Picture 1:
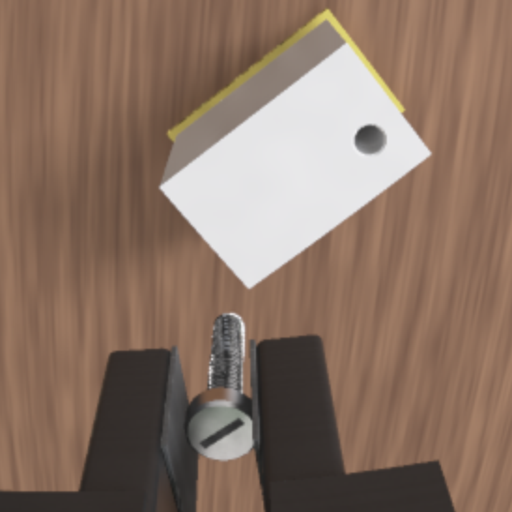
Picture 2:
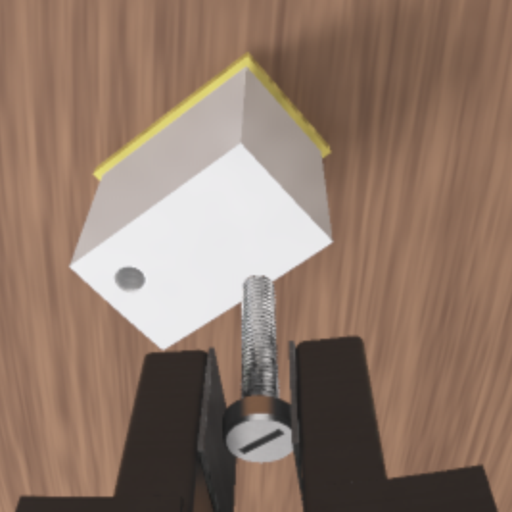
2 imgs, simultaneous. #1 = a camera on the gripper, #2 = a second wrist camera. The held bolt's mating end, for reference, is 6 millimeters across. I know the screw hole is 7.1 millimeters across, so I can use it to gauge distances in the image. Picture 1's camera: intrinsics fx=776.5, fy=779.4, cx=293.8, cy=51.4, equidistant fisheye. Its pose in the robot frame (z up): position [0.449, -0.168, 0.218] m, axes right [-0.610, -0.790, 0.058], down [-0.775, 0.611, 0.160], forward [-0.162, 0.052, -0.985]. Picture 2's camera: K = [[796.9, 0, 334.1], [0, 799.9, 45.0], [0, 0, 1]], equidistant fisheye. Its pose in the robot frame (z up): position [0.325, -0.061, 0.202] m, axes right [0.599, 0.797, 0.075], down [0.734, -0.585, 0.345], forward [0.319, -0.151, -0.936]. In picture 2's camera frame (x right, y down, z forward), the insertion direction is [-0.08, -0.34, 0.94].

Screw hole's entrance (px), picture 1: (369, 140)
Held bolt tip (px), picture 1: (229, 325)
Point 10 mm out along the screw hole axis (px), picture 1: (376, 153)
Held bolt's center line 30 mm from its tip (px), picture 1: (223, 410)
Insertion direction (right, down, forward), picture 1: [-0.06, -0.16, 0.99]
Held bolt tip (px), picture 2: (258, 286)
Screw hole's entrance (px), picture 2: (130, 279)
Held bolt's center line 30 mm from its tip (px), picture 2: (260, 409)
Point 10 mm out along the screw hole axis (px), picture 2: (124, 305)
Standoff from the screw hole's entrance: 36.8 mm
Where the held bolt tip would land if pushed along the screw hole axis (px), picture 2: (259, 185)
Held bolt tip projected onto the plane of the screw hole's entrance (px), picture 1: (232, 249)
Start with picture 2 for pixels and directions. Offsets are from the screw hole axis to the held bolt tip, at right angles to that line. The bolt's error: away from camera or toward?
Toward the camera.
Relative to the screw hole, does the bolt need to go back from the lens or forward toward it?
Back from the lens, 31.7 mm.
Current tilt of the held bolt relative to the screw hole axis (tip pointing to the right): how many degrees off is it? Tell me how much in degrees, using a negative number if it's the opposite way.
-1.2
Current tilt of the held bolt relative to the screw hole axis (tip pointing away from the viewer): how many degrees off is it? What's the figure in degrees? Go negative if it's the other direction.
-2.1
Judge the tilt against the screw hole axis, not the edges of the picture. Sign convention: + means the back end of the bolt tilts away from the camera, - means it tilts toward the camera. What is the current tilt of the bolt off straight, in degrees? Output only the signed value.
+2.1
